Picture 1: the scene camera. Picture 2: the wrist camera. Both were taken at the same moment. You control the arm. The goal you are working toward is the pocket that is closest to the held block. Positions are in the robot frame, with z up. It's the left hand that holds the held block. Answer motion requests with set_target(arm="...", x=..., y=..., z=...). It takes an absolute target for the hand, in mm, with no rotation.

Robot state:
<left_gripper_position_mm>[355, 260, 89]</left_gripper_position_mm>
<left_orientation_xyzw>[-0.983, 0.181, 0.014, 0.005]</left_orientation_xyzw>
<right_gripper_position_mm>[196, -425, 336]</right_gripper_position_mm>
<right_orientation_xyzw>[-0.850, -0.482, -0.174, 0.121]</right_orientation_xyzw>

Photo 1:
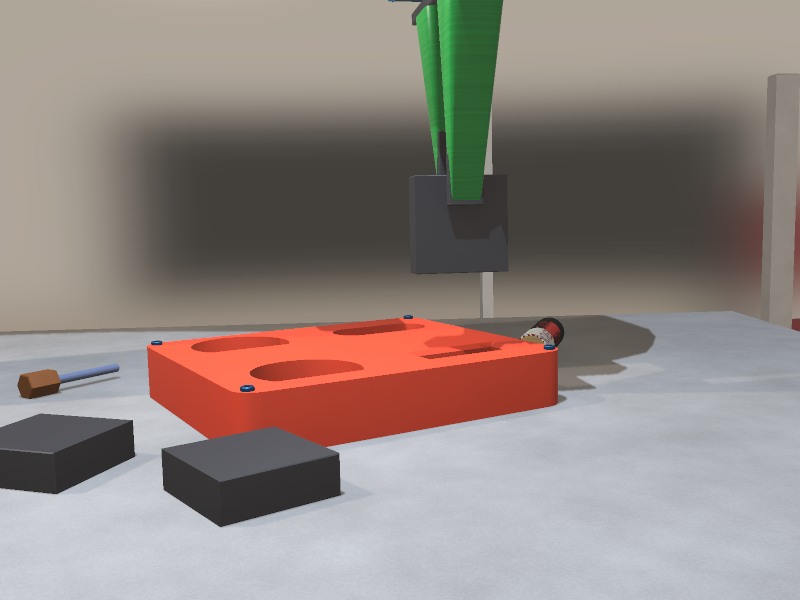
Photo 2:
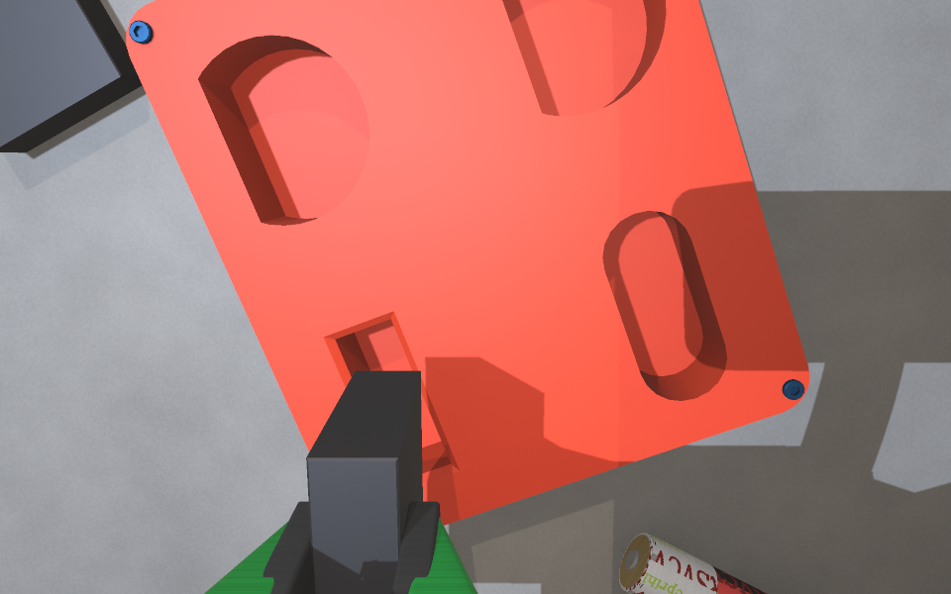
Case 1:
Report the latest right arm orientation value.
[-0.850, -0.482, -0.174, 0.121]
